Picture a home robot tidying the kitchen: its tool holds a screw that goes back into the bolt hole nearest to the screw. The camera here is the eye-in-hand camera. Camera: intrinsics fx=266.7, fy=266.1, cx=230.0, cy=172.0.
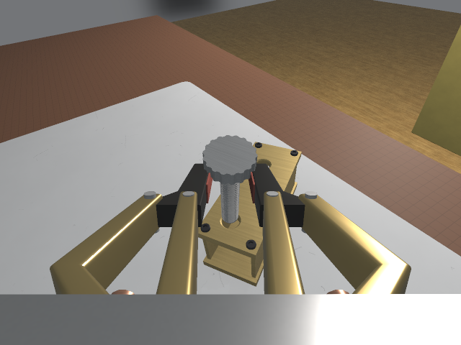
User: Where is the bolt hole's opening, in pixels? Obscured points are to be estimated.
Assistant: (230, 220)
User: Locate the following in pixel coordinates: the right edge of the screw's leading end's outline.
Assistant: (238, 215)
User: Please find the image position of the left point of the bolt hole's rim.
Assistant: (221, 221)
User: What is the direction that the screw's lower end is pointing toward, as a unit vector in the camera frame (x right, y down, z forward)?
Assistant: [0.00, 0.63, 0.77]
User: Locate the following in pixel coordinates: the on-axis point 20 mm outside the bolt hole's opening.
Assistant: (228, 202)
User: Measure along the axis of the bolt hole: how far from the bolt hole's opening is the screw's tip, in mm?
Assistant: 5 mm
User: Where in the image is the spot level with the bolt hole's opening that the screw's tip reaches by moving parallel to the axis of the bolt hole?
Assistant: (230, 220)
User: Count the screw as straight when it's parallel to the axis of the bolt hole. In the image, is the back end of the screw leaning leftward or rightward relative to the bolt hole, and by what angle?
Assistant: Rightward, 3.2°
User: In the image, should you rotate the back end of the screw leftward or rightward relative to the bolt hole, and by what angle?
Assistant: Leftward, 3.2°
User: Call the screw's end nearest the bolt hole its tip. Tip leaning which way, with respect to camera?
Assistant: Away from the camera.
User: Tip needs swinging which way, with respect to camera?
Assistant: Toward the camera.
